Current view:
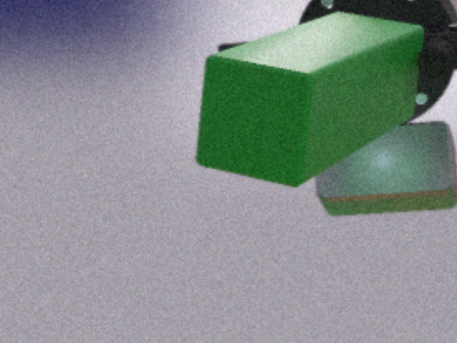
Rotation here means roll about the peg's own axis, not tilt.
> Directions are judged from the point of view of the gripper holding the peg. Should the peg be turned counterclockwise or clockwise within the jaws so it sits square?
Clockwise
